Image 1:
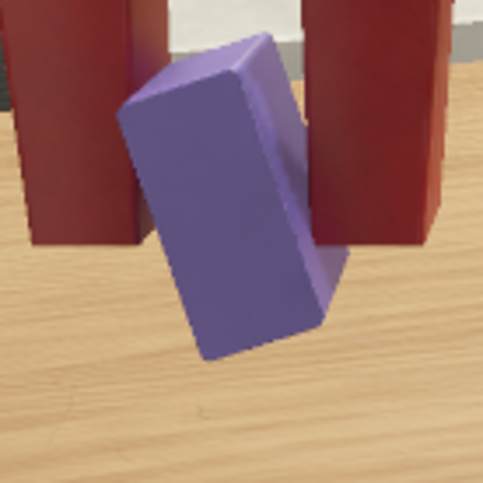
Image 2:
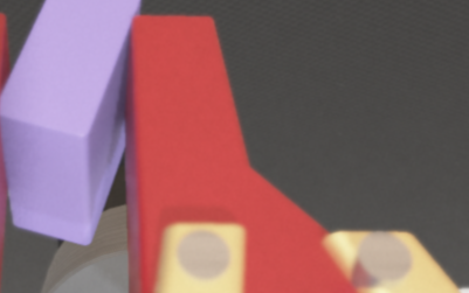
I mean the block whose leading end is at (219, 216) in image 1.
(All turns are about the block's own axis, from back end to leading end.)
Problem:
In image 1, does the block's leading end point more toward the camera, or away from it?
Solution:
toward

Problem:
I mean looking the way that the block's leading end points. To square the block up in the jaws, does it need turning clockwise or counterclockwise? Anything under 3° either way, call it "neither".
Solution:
counterclockwise

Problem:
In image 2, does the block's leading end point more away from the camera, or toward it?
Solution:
away

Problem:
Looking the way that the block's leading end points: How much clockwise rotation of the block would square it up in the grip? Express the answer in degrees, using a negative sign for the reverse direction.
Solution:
-17

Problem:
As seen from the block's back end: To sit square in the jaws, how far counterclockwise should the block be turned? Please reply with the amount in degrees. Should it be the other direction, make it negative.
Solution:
17
